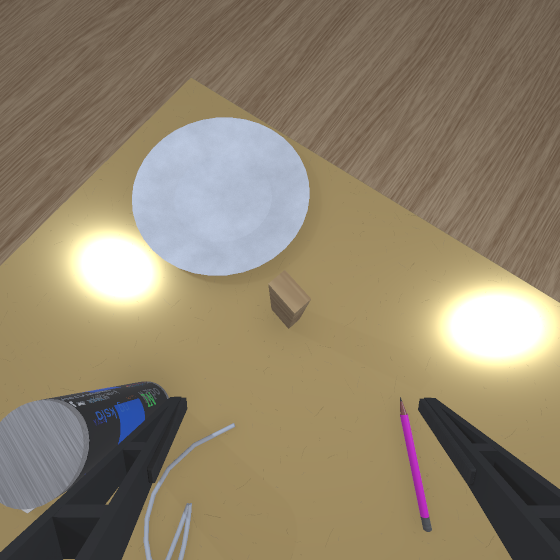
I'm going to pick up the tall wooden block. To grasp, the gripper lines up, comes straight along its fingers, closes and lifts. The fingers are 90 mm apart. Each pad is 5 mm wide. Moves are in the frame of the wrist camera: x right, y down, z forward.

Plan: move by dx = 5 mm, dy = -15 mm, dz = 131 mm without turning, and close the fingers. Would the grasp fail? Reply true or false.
true
